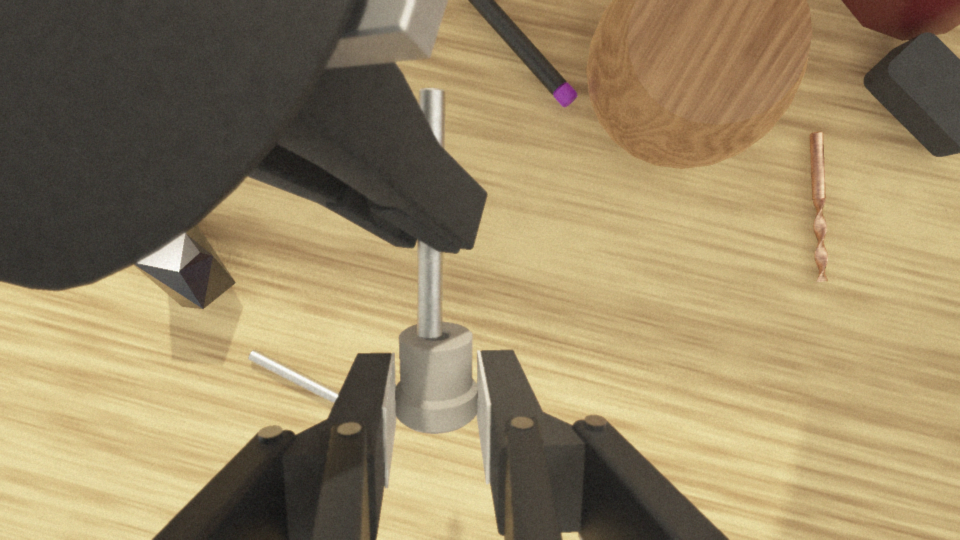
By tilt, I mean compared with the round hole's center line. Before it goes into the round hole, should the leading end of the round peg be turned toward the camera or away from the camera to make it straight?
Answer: away
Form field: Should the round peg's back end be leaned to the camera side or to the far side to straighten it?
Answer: The back end should be leaned 7° to the camera side.
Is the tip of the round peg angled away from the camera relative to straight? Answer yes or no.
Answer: no
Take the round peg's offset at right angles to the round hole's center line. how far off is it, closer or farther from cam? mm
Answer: closer, 2.5 mm
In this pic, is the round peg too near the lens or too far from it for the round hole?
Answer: Too near
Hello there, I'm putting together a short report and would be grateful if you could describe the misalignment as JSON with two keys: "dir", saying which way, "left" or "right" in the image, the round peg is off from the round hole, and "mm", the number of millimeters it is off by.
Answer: {"dir": "left", "mm": 1.6}
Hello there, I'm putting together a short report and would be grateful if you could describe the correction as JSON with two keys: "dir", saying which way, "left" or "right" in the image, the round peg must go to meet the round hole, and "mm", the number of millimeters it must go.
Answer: {"dir": "right", "mm": 1.6}
